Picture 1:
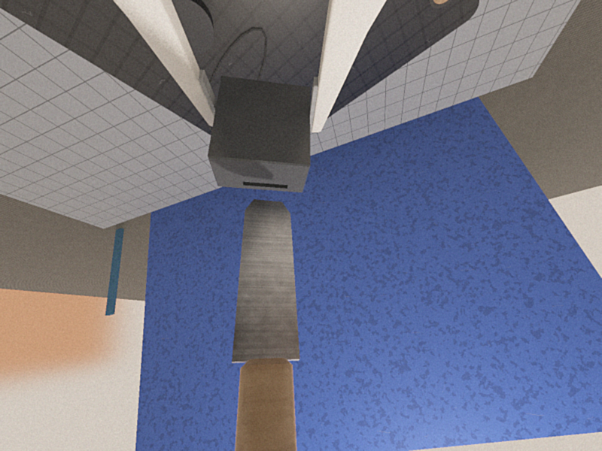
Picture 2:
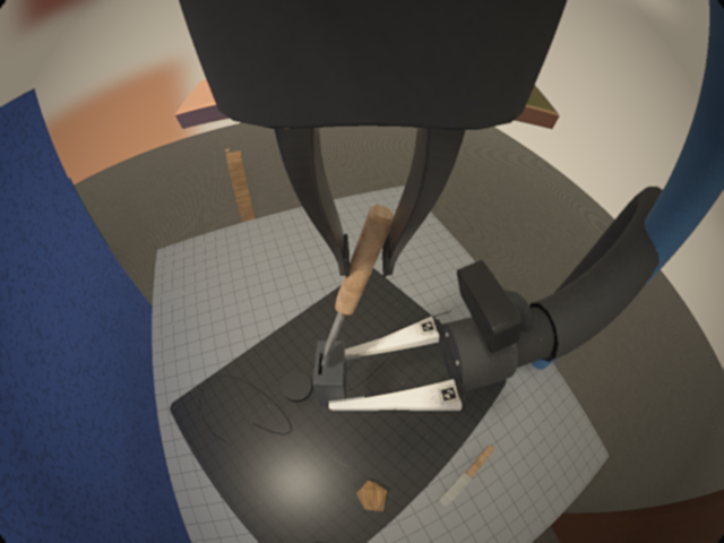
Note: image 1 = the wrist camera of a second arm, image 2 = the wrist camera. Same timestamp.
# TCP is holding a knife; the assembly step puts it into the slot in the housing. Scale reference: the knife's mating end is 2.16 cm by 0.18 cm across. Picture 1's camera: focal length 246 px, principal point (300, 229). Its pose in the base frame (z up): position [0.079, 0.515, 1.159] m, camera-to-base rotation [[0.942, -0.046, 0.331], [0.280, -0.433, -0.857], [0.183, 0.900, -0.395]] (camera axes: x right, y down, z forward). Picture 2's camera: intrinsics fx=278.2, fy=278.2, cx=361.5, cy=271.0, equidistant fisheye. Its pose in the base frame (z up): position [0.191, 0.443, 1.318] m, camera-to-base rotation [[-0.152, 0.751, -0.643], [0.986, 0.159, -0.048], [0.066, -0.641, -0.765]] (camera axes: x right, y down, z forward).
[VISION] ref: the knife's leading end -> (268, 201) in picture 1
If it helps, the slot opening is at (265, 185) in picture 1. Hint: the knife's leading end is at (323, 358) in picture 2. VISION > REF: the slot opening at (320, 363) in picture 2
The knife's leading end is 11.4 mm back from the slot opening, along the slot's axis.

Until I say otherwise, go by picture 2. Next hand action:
Tilt the knife's tail end 16° left and 7° to the far side, pivoting on its tip. Roll it 5° counterclockwise, as seen from its tail end. Shift the knife 3.3 mm left and 2.9 mm to the far side. Then push it straight in.

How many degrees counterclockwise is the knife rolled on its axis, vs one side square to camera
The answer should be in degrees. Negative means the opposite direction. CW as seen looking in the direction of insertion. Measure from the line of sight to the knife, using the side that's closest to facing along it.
9

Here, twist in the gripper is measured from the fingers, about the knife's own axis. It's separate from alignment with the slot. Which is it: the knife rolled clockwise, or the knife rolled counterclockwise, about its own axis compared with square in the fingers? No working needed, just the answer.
clockwise
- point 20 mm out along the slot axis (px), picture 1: (263, 219)
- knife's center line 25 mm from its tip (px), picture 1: (267, 241)
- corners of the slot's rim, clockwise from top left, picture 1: (242, 181), (287, 185), (287, 188), (243, 185)
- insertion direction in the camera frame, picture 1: [0.01, -0.93, 0.36]
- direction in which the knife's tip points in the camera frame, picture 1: [-0.07, -0.78, 0.62]
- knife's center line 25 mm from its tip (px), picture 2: (329, 343)
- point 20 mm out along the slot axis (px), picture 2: (317, 351)
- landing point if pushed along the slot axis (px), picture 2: (325, 365)
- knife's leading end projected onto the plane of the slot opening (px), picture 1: (269, 181)

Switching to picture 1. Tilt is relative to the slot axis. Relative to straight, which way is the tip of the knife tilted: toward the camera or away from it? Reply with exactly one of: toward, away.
away

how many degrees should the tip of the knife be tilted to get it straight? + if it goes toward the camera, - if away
+18°

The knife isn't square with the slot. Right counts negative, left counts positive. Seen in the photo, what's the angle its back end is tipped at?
-2°

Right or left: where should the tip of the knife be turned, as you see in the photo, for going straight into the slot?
right
